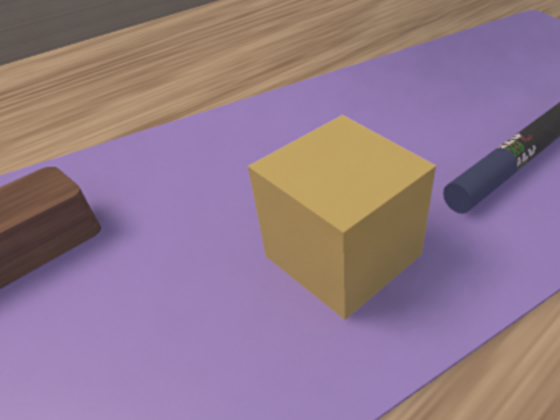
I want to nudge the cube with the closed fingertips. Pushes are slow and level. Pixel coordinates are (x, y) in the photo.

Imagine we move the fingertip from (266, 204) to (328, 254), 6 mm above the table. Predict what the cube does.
It slides, and turns counterclockwise by about 20° (seen from above).
